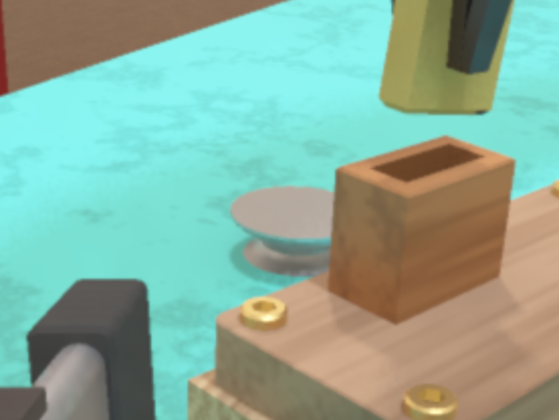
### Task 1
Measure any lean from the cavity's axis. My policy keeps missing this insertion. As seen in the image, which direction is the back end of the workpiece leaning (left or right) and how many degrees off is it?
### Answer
Right, 5 degrees

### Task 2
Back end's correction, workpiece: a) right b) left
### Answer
b

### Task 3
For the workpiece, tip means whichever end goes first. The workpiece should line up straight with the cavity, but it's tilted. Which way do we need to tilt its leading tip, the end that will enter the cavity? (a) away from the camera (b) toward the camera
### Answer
a

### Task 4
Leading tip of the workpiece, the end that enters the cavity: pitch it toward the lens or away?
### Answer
Away
